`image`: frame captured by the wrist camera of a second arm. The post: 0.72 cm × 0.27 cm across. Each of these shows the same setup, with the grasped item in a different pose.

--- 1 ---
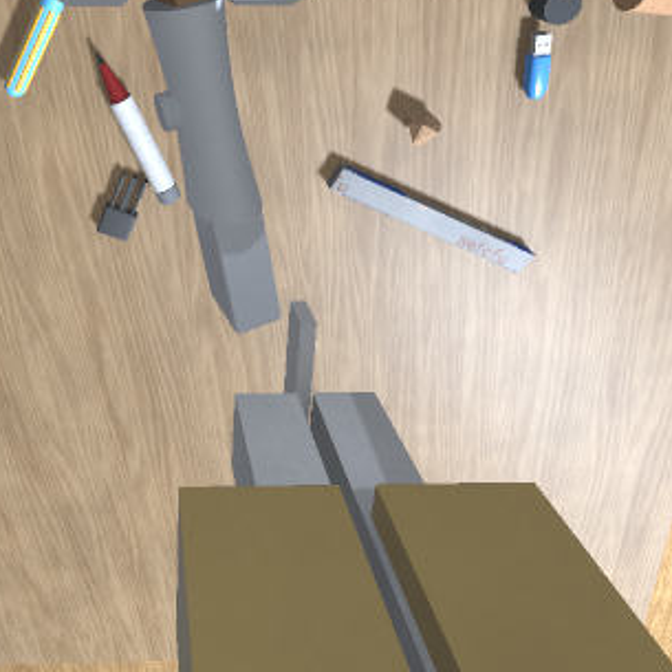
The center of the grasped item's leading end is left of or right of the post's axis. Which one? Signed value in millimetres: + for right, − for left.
-9.4
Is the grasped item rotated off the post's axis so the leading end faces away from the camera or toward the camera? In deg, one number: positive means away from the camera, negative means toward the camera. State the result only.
9
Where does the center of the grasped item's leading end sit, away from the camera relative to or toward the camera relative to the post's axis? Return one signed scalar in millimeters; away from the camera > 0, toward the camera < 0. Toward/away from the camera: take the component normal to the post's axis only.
-5.1
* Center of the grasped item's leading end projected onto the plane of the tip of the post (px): x=244, y=321
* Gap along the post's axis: 2.8 mm

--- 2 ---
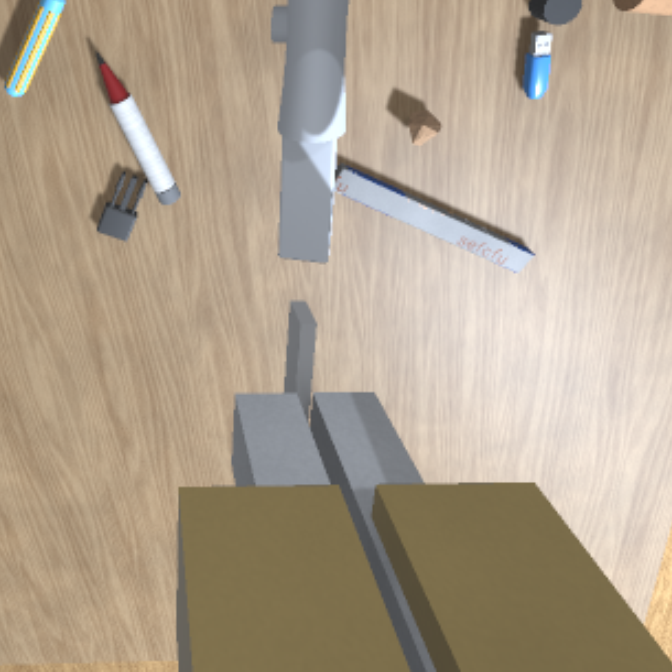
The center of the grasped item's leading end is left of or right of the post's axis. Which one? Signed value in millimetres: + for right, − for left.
-0.4
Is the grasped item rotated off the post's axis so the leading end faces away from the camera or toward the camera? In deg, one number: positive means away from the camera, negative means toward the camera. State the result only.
2
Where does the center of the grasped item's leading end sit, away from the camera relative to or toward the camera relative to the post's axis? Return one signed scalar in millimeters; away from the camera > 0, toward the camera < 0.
1.2
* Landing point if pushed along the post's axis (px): x=300, y=307
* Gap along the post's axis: 11.7 mm

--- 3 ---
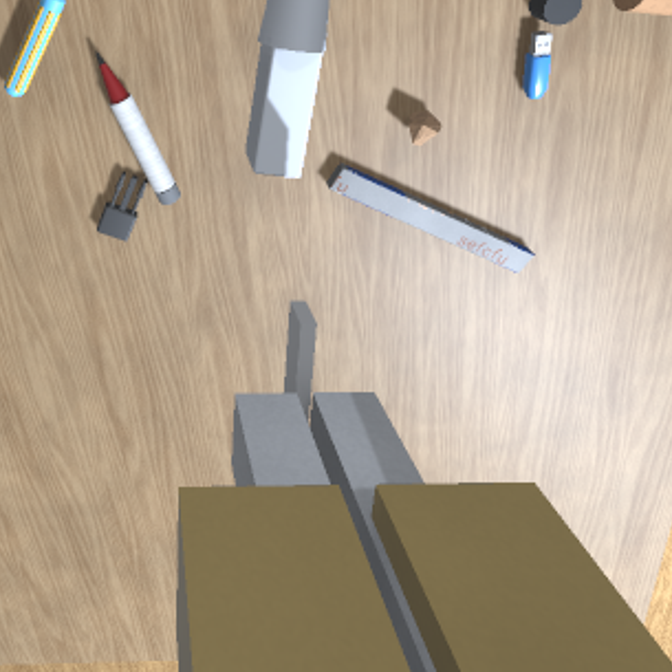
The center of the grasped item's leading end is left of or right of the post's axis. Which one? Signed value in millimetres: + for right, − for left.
-6.8
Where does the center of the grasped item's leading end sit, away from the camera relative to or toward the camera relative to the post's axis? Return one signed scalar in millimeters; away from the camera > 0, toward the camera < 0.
5.1
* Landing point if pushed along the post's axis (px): x=263, y=291
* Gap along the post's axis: 23.8 mm

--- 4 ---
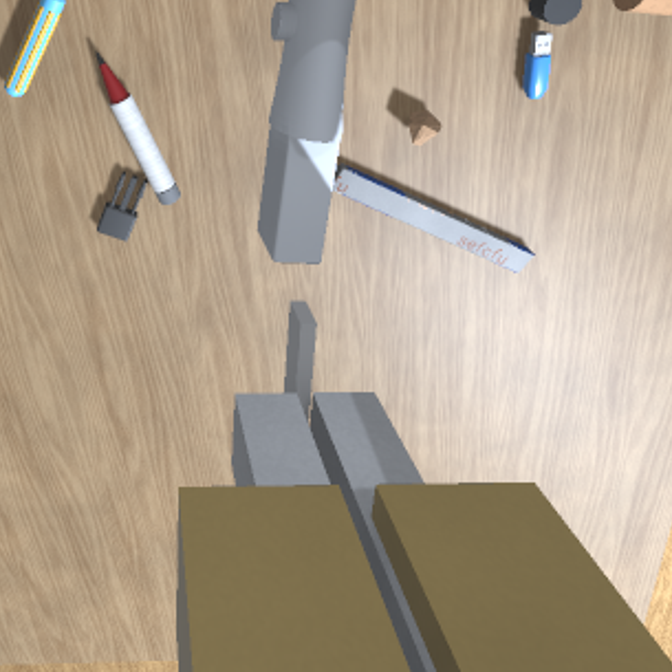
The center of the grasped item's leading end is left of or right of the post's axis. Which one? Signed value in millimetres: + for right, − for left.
-3.3
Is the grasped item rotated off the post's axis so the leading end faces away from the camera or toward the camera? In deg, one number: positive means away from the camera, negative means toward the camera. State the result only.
-1
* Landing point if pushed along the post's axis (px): x=282, y=311
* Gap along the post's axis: 11.9 mm

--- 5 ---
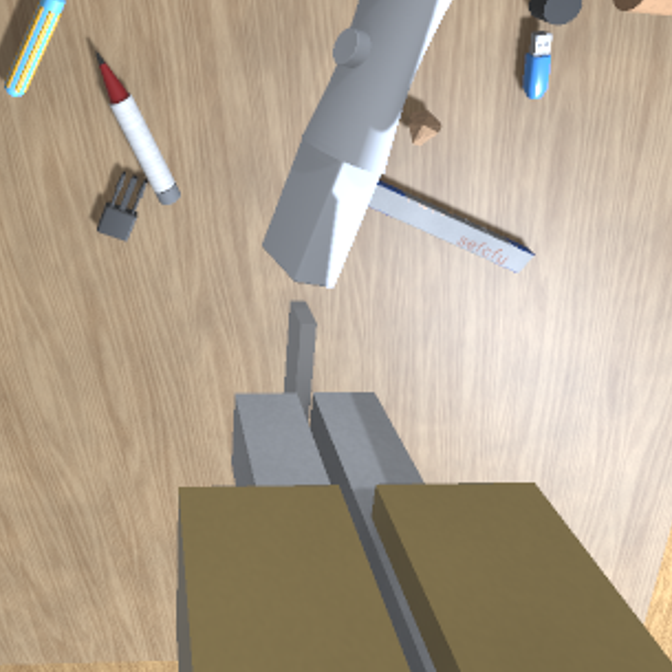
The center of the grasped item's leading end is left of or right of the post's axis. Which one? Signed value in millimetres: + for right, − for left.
-1.7
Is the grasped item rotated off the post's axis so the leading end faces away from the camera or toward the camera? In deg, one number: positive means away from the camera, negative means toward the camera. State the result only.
-6
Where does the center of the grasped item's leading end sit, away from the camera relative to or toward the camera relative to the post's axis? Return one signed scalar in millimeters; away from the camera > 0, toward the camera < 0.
-0.5
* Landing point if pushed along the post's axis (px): x=292, y=311
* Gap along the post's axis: 8.4 mm

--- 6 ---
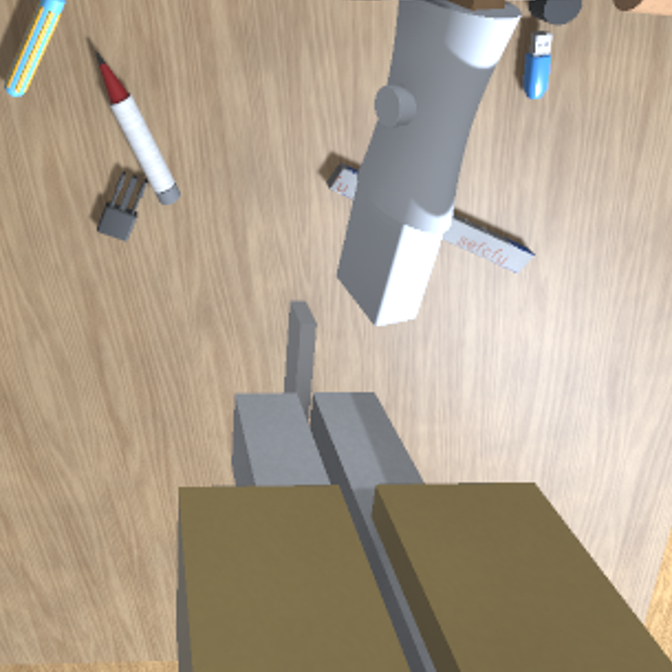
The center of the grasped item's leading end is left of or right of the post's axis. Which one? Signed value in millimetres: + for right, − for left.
10.9
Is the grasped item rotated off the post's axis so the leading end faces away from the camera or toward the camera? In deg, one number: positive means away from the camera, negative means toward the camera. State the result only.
13
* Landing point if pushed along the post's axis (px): x=372, y=313
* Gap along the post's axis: 3.1 mm

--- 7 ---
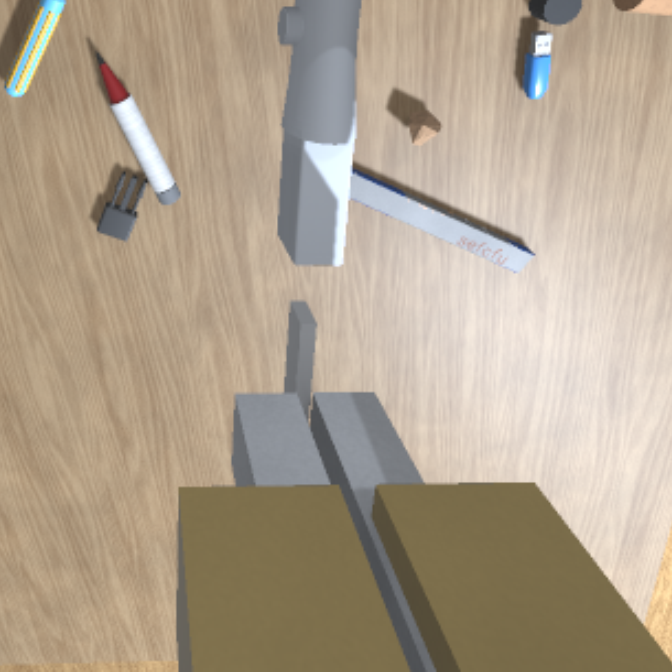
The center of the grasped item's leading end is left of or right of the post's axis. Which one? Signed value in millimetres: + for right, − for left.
0.0
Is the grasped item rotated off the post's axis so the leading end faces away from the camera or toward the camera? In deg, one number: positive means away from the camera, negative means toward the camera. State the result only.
0
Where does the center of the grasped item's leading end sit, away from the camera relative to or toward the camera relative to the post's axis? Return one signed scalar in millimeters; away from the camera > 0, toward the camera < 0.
0.0
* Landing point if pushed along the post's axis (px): x=303, y=311
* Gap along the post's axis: 11.5 mm

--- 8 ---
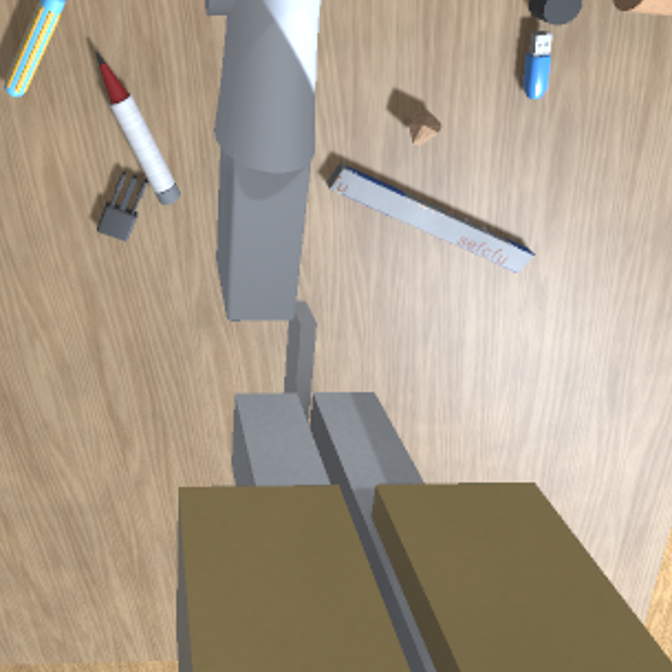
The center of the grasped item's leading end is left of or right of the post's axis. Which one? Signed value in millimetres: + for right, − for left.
-7.1
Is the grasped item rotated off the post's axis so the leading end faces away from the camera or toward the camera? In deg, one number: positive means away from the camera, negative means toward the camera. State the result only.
9
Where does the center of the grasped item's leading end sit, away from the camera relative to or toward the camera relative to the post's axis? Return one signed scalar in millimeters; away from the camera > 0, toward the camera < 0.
-26.8
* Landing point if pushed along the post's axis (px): x=246, y=414
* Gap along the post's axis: 18.1 mm
